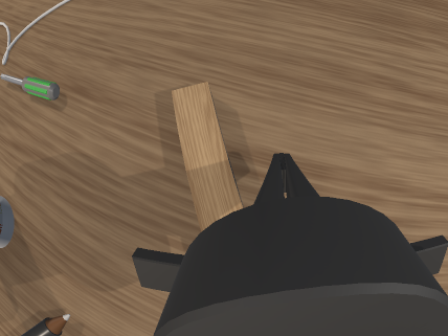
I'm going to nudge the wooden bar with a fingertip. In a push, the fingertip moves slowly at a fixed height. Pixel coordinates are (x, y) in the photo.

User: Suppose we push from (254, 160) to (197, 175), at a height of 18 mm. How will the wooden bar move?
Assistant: It slides, and turns clockwise by about 25° (seen from above).
